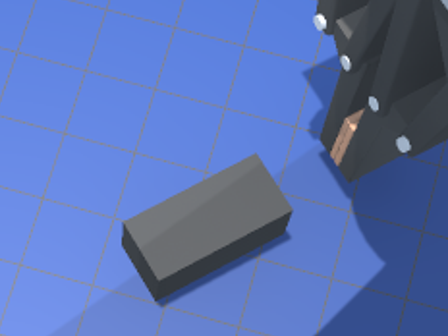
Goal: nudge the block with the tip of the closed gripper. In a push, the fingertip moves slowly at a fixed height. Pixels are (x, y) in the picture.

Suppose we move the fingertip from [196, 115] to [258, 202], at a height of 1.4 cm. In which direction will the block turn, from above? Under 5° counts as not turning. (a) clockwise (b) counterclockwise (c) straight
a
